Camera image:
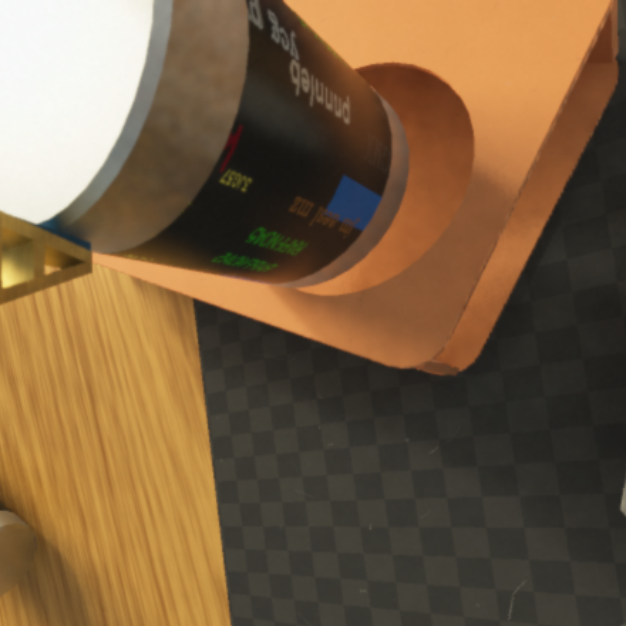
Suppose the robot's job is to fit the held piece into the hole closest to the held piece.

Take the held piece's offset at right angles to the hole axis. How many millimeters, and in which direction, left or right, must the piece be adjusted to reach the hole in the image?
10 mm, right

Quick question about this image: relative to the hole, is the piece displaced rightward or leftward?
It's displaced leftward.

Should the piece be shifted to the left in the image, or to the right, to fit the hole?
It should be shifted to the right.

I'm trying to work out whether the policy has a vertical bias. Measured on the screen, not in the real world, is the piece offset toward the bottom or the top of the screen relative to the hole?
Bottom

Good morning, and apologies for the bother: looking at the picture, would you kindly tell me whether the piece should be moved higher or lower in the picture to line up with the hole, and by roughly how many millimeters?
Higher, by 1 mm

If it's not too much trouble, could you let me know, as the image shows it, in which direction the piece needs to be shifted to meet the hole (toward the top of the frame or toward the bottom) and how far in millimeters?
Toward the top of the frame, 1 mm

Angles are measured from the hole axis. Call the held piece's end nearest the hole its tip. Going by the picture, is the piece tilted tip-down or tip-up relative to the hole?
tip-up

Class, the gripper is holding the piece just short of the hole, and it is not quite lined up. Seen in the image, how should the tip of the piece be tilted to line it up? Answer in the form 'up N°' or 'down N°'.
down 4°

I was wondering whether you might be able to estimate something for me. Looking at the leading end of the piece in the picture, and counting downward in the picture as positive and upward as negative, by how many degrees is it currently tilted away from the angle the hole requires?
-4°
